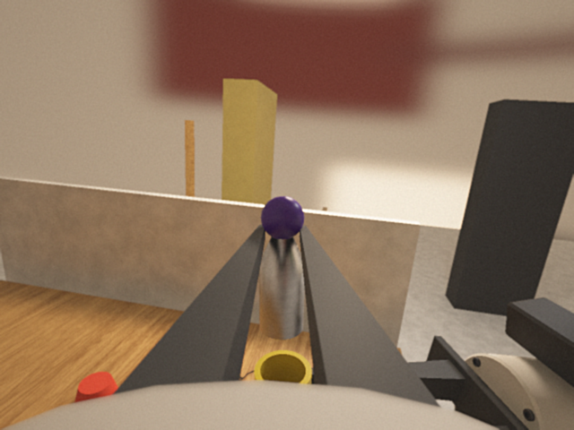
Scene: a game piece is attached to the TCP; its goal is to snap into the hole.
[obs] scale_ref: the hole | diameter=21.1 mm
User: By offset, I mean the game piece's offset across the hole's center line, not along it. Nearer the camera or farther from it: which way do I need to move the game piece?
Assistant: Nearer the camera.
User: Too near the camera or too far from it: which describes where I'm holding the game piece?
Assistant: Too far from it.
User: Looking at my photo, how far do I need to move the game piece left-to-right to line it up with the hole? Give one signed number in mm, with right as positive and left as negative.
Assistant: +1 mm
